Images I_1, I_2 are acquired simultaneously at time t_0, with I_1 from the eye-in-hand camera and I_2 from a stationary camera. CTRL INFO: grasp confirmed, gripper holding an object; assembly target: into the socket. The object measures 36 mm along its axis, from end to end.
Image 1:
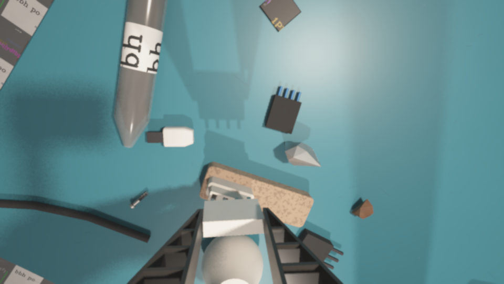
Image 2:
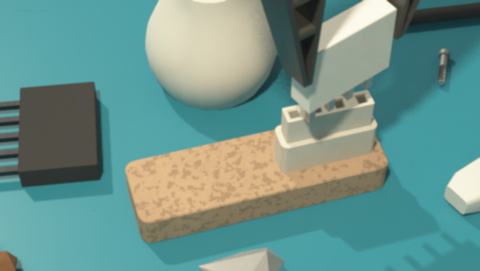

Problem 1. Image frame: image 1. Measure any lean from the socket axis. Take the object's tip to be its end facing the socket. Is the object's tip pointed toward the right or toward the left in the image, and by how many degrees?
Toward the left, 2°
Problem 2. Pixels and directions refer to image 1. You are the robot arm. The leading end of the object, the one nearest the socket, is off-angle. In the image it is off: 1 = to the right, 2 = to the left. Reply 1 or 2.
2
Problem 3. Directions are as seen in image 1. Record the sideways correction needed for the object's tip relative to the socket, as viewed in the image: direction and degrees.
Right, 2°
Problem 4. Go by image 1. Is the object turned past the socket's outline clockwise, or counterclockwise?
counterclockwise
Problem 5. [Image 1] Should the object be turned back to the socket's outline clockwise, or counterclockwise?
clockwise
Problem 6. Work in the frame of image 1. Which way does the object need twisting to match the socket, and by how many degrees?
Clockwise, 20°
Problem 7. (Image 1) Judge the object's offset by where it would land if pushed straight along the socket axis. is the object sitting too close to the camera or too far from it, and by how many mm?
too close to the camera, 4.4 mm
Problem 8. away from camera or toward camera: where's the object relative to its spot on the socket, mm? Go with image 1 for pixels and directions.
toward camera, 4.4 mm
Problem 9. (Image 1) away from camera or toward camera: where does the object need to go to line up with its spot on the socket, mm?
away from camera, 4.4 mm
